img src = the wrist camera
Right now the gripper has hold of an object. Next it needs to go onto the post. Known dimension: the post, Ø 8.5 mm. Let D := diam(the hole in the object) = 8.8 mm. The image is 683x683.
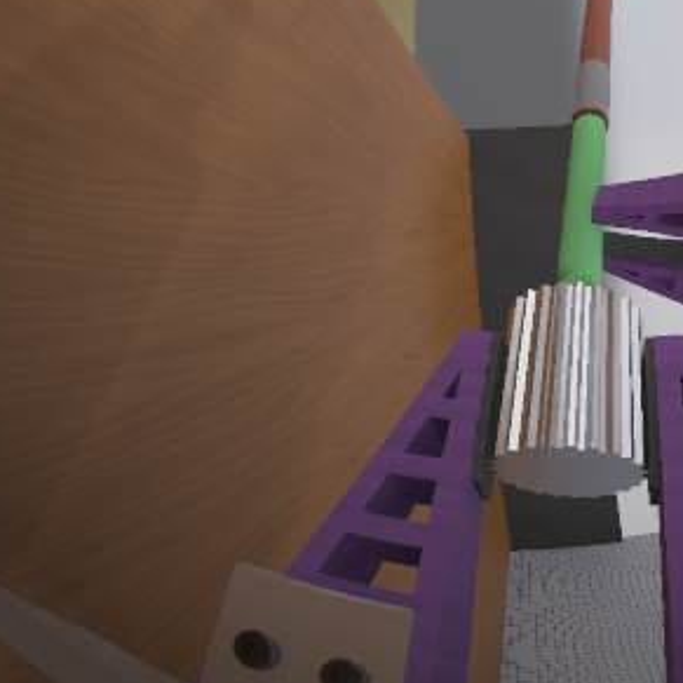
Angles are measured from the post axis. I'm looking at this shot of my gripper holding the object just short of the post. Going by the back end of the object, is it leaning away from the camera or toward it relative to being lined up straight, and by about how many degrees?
Away from the camera, 4°

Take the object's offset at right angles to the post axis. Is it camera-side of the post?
Yes.

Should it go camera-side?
No.

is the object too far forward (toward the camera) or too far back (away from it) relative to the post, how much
too far forward, 24.4 mm
